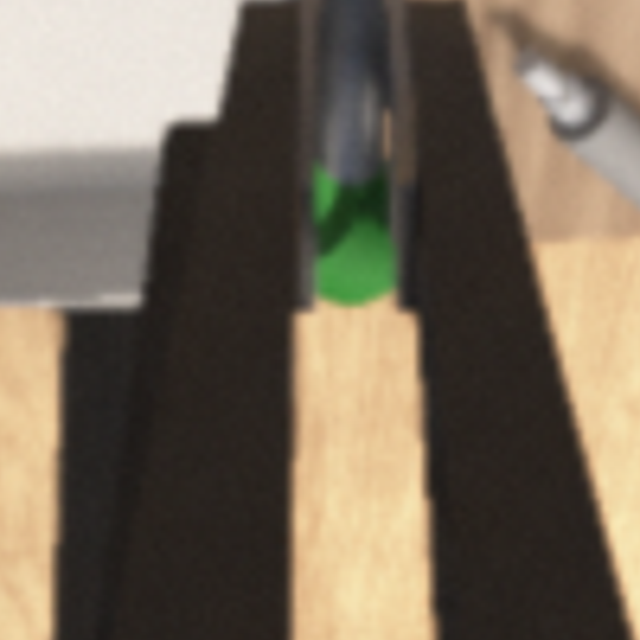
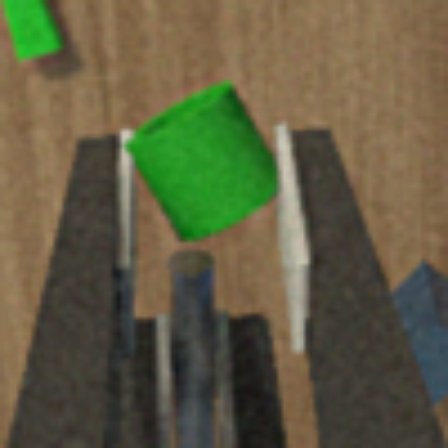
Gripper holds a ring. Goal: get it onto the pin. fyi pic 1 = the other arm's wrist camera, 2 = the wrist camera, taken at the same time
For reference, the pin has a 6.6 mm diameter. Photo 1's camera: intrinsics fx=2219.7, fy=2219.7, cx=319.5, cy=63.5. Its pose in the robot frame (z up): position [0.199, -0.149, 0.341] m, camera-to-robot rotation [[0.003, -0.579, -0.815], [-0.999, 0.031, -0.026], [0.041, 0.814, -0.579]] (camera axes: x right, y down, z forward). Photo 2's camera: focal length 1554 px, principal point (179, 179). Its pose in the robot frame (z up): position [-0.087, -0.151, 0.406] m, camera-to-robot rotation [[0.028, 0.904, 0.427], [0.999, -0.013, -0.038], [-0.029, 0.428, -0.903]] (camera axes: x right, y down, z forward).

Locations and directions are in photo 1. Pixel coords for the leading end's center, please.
(292, 191)
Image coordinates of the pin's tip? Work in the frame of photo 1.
(350, 157)
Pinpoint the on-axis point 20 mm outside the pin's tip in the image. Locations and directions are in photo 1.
(348, 271)
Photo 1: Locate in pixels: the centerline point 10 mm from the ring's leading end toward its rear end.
(338, 219)
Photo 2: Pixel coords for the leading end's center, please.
(233, 209)
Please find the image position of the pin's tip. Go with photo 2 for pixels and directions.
(190, 261)
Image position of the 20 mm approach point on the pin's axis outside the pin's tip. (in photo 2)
(186, 130)
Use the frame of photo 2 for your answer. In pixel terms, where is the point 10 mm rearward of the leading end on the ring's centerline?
(195, 145)
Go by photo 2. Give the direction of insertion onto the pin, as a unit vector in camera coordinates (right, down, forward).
[0.03, 0.87, 0.50]
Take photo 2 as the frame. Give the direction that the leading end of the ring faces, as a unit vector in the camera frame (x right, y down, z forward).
[0.50, 0.84, 0.19]
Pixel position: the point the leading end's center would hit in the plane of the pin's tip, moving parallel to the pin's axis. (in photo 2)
(233, 255)
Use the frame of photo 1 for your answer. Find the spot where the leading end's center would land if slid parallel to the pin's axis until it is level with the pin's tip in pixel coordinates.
(292, 148)
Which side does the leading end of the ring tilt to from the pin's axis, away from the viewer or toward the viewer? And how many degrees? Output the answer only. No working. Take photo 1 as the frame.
17 degrees toward
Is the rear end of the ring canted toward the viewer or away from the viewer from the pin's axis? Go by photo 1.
away
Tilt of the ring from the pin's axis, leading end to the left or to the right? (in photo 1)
left
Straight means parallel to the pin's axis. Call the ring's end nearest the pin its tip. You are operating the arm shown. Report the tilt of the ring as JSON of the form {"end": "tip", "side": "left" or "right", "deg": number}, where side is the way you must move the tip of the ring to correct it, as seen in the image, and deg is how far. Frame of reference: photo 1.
{"end": "tip", "side": "right", "deg": 28}
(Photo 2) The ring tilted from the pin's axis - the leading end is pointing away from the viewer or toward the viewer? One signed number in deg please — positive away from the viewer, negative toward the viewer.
-16
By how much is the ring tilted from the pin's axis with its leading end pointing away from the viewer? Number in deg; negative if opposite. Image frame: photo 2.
-16
